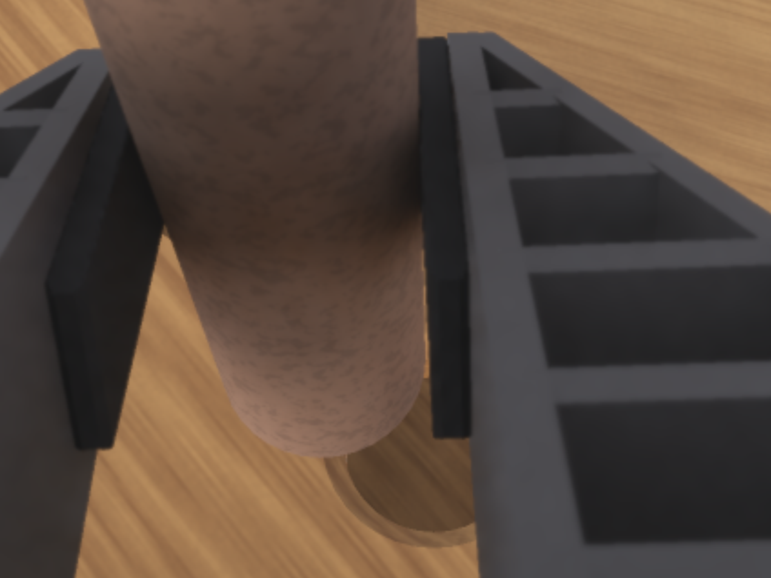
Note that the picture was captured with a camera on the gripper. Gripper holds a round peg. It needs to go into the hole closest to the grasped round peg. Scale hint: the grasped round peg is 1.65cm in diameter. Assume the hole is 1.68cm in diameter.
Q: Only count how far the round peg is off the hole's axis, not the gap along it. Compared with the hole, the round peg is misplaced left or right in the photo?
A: Left

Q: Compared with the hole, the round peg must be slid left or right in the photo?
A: Right
